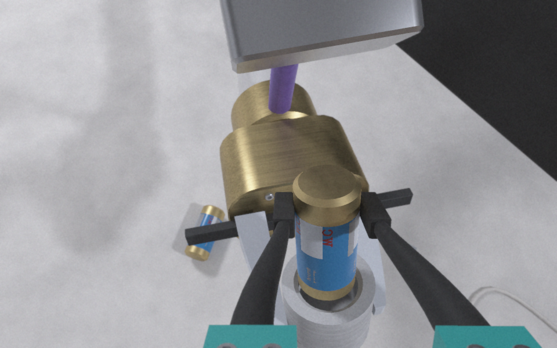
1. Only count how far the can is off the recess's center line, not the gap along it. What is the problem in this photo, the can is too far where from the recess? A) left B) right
A

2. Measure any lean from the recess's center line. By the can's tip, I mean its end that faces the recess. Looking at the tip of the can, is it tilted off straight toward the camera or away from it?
Toward

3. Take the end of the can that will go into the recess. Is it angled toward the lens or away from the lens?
Toward the lens
